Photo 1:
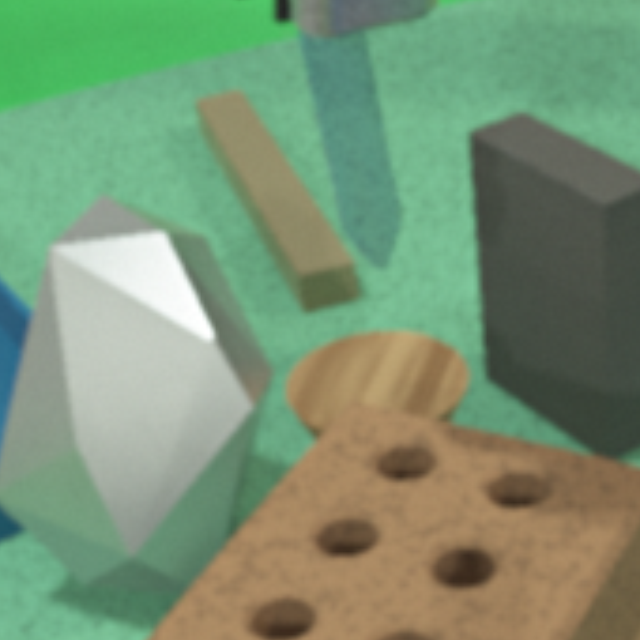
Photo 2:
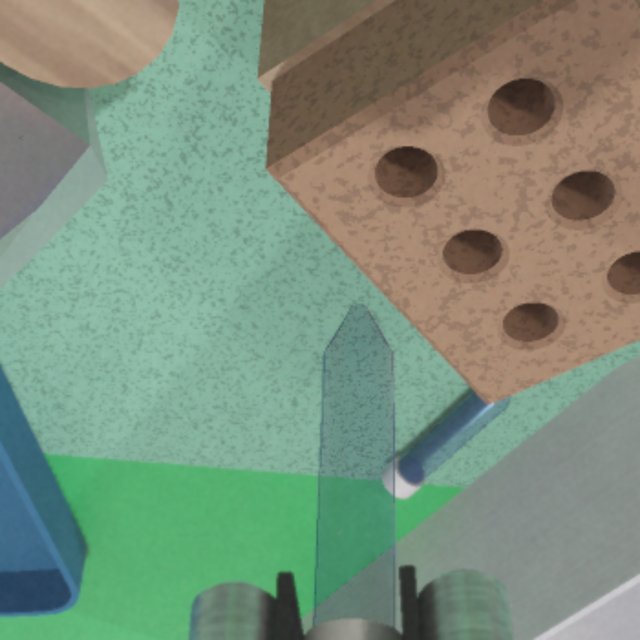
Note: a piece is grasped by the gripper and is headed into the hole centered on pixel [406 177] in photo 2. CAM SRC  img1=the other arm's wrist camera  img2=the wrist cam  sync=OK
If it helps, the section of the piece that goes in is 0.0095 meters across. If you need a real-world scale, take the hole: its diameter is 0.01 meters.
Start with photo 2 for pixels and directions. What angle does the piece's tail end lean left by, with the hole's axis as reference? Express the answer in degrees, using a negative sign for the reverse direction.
+1

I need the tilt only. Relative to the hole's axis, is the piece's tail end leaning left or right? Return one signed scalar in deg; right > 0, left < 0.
-1

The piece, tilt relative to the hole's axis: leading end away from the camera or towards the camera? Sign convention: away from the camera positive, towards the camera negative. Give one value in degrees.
-5

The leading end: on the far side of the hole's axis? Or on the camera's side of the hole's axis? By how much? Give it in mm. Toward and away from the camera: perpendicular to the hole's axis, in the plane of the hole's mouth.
Camera's side, 3.2 mm

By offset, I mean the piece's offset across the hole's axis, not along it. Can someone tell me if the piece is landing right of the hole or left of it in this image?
It's landing left of it.
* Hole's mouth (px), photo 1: (405, 458)
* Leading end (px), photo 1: (381, 265)
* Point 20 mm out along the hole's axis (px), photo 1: (394, 357)
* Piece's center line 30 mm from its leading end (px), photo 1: (345, 99)
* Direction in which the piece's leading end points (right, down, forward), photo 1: [0.14, 0.70, 0.70]
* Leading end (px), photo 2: (359, 309)
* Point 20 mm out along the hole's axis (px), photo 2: (410, 263)
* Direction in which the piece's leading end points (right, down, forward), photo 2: [0.04, -0.83, 0.56]
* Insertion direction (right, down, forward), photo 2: [0.02, -0.77, 0.63]
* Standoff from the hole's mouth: 32.3 mm
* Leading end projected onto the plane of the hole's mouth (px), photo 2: (358, 162)
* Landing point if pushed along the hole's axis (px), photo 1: (399, 430)

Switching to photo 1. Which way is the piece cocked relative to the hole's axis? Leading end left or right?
Right
